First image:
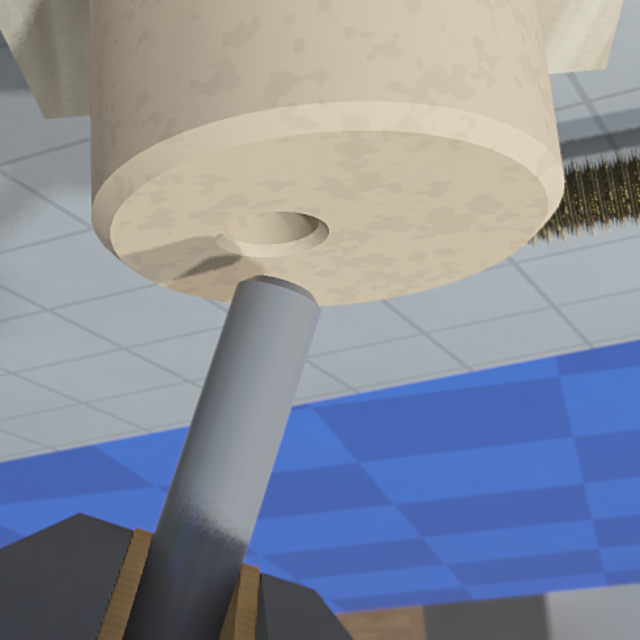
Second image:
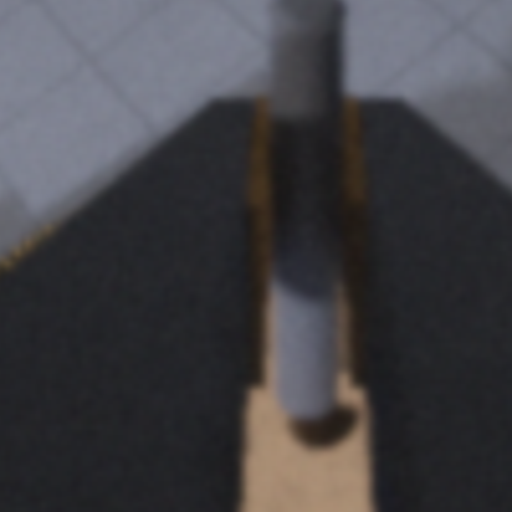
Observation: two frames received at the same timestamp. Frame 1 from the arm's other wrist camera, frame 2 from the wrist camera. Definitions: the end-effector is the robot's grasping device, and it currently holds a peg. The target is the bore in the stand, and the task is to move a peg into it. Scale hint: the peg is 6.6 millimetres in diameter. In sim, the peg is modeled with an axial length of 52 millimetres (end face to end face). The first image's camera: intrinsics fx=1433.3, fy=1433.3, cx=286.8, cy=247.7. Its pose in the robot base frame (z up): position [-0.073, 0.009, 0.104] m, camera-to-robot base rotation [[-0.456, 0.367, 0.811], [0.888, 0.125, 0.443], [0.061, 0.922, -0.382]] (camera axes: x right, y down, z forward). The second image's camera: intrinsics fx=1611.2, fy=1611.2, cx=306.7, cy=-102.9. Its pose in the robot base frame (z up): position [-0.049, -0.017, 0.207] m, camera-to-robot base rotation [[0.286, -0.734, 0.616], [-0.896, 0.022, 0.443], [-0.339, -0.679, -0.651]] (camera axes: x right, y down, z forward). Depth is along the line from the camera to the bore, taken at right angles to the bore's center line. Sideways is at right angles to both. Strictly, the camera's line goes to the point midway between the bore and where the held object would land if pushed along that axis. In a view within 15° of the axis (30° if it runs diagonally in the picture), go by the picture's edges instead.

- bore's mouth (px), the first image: (271, 235)
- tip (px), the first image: (282, 288)
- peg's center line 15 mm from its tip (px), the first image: (220, 480)
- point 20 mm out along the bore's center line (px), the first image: (287, 493)
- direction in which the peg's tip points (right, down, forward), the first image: [0.30, -0.91, 0.29]
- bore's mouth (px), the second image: (326, 410)
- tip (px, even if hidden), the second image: (307, 395)
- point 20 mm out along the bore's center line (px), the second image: (256, 312)
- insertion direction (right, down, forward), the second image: [0.34, 0.68, 0.65]
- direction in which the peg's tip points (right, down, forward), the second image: [0.00, 0.81, 0.59]
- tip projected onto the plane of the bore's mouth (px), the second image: (322, 416)
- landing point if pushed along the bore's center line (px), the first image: (278, 231)

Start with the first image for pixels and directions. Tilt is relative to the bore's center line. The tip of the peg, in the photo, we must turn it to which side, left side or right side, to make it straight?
left

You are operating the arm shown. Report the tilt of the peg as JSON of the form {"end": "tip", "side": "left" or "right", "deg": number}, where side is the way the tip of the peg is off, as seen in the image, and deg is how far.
{"end": "tip", "side": "right", "deg": 21}

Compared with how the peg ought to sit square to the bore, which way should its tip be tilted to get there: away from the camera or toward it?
Away from the camera

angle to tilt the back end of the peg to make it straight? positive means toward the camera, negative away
+5°

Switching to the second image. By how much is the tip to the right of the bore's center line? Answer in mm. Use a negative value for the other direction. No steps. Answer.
-0.7

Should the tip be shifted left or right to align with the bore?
right

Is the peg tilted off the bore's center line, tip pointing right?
no

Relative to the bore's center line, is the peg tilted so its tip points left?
yes
